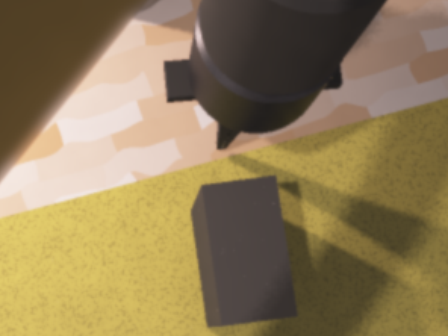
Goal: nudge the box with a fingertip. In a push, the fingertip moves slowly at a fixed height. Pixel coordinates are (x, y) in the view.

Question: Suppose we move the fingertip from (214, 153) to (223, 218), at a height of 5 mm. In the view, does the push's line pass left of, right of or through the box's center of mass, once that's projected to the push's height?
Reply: Through it

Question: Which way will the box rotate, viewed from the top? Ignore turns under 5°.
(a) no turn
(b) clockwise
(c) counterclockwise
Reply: a
